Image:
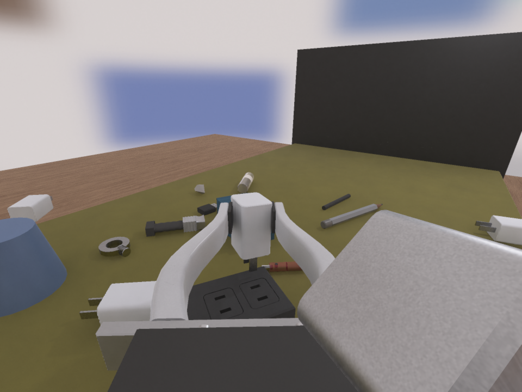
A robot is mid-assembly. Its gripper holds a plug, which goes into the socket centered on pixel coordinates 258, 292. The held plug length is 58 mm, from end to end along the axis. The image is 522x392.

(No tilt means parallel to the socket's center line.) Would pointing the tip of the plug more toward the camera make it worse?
Yes
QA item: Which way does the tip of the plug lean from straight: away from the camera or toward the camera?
The tip leans 4° toward the camera.
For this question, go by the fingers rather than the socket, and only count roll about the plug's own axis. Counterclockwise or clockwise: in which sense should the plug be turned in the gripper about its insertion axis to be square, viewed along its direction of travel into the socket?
Clockwise
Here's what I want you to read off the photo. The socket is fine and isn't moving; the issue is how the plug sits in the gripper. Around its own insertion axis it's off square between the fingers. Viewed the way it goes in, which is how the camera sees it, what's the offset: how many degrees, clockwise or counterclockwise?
22 degrees counterclockwise
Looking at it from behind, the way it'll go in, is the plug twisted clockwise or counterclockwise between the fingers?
counterclockwise
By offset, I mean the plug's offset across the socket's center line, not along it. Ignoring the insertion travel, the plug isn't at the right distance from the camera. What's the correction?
Bring it closer to the camera.
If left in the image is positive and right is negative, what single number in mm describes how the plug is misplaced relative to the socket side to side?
+7 mm
